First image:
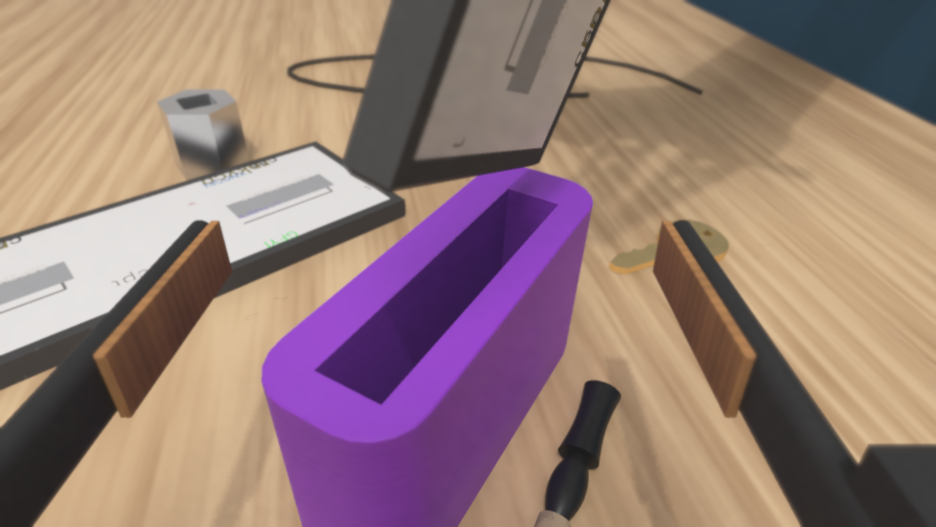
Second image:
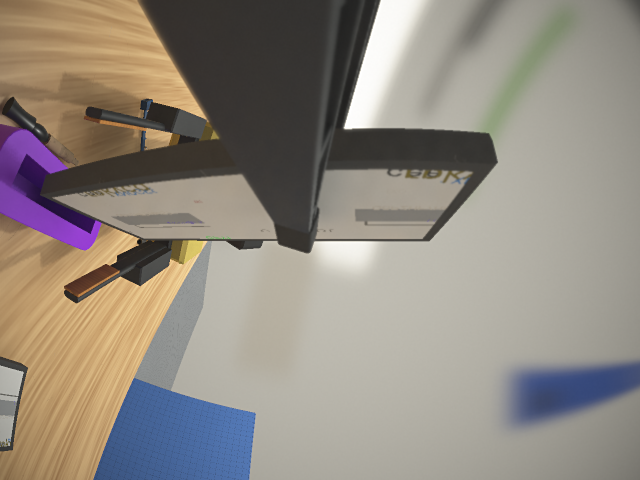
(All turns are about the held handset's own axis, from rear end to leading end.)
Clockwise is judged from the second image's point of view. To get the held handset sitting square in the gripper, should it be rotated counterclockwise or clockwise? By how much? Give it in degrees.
clockwise, 11°
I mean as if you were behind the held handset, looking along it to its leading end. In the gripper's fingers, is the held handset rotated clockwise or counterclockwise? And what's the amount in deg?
counterclockwise, 11°
